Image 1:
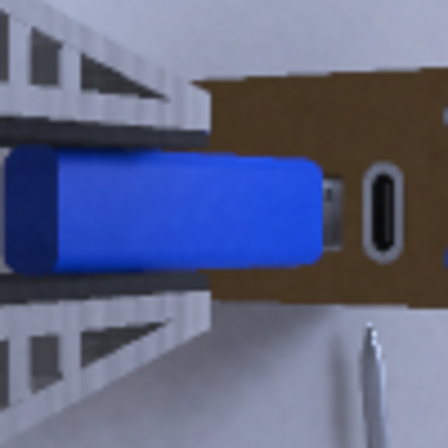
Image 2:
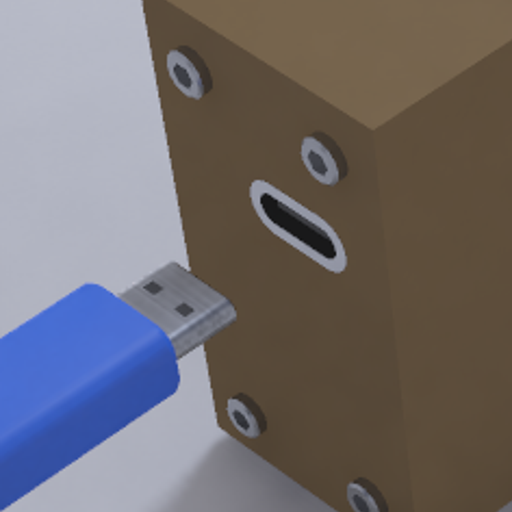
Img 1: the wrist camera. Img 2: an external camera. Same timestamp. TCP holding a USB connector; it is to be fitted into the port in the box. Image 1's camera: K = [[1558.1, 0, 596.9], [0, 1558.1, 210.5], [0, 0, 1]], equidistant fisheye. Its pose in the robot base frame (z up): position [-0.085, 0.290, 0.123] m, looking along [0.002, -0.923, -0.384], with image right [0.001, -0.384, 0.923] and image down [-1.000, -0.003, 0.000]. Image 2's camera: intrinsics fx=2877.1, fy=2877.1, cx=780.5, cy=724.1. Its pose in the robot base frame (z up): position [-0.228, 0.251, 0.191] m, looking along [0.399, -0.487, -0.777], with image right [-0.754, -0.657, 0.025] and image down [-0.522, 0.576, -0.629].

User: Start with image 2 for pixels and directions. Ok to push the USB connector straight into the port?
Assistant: Yes. It's lined up and straight, so push it straight in.
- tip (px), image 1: (334, 212)
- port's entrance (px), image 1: (383, 212)
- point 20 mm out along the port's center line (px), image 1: (283, 212)
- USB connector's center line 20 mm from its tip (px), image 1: (222, 211)
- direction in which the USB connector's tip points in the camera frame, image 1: [0.39, 0.01, 0.92]
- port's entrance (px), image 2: (298, 225)
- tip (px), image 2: (203, 289)
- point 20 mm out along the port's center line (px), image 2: (107, 352)
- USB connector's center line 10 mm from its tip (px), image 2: (105, 354)
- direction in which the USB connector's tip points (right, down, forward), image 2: [0.66, -0.58, 0.49]
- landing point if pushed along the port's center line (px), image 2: (298, 226)
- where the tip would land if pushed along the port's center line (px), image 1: (383, 212)
